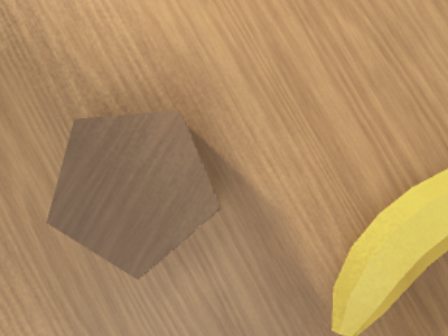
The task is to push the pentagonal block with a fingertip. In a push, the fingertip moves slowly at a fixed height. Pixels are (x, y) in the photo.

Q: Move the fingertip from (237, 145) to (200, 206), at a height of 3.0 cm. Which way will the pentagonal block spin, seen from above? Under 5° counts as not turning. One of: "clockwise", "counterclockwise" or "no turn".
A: clockwise
